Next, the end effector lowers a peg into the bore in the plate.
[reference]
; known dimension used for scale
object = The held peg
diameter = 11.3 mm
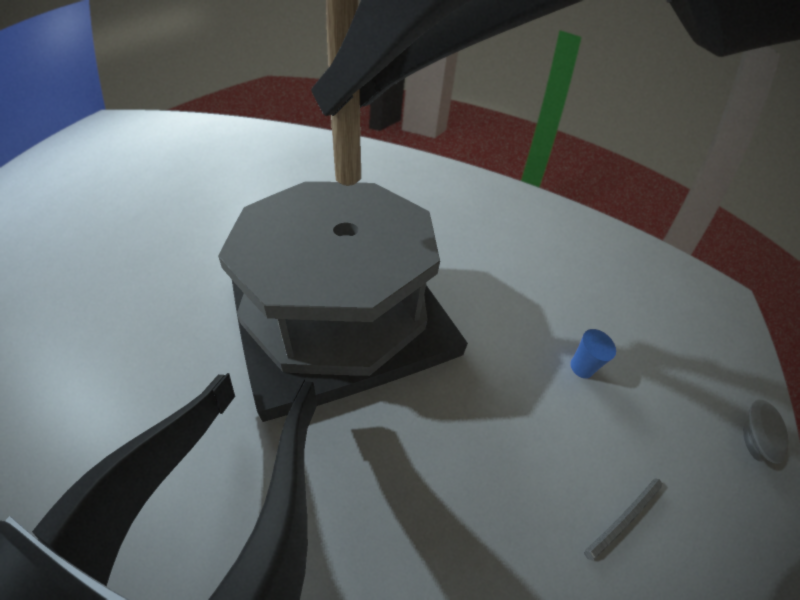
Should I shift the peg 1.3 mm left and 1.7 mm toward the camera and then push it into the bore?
Not yet. That move goes the wrong way. Tilt the peg's upper end 3° right, pivoting on its tip. Shift the peg 1.3 mm left and 1.7 mm away from the camera. Then guide it straight in.
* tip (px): (348, 181)
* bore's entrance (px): (345, 229)
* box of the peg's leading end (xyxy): [340, 178, 357, 185]
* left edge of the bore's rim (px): (332, 229)
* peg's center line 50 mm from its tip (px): (343, 67)
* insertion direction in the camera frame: [-0.08, 0.70, 0.71]
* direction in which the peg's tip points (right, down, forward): [-0.02, 0.69, 0.72]
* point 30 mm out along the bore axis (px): (345, 173)
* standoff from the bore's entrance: 26.6 mm
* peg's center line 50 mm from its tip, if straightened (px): (351, 67)
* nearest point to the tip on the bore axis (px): (345, 180)
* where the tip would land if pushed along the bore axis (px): (348, 231)
